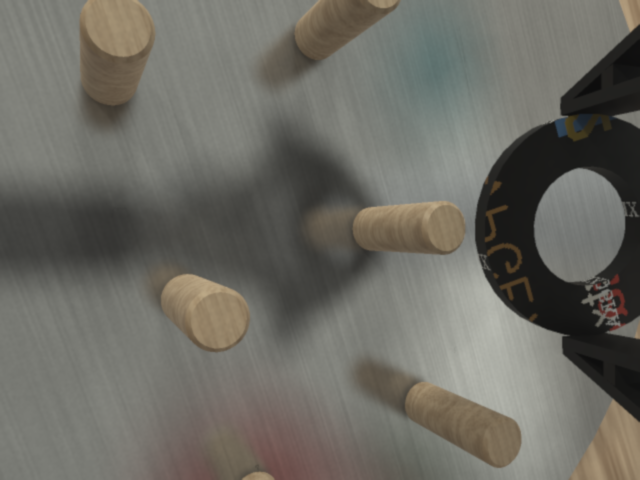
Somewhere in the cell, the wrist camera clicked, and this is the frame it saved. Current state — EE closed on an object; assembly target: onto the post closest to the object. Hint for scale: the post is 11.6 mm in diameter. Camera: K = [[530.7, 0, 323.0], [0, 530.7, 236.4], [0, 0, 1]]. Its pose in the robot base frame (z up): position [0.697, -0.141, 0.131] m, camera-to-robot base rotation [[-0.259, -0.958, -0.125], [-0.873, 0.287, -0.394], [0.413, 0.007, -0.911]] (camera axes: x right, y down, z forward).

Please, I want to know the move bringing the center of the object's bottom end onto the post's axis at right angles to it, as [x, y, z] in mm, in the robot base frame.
[4.6, 16.9, 0.0]

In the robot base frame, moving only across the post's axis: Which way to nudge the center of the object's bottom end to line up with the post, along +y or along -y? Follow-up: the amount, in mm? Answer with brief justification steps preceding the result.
Move down in the image ≈ 0.1 mm, along [-0.96, 0.27, 0.00]
Move farther from the camera ≈ -17.5 mm, along [-0.27, -0.96, 0.00]
y: 0.1 × 0.27 + -17.5 × -0.96 = 16.8 mm
=> +y, 16.8 mm

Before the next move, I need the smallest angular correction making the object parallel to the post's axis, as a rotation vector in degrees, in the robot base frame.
[15, -1, 0]

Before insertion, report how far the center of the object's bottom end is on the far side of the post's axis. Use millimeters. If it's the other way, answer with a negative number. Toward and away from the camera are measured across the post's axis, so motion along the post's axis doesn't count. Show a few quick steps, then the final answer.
Leading end at (574,225), post at (446,227)
Gap along the axis ≈ 17.5 mm
Pushed straight on, it lands at (509,226)
Its miss has a component of 62.6 px farther from the camera
Scale that way ≈ 3.59 px/mm
Offset = 62.6 / 3.59 = 17.4 mm
=> 17.4

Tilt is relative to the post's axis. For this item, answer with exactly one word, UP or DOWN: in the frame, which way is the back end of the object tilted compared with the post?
DOWN

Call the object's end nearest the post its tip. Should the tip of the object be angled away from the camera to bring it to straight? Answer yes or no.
no

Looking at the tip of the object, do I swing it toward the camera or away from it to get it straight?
Toward

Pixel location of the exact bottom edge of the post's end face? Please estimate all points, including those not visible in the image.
(446,250)

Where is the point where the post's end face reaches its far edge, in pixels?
(465,227)

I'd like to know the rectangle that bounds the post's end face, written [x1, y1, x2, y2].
[427, 204, 465, 250]

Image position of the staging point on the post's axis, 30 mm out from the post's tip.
(562,226)

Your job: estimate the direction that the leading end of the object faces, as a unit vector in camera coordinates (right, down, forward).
[-0.16, -0.07, 0.98]
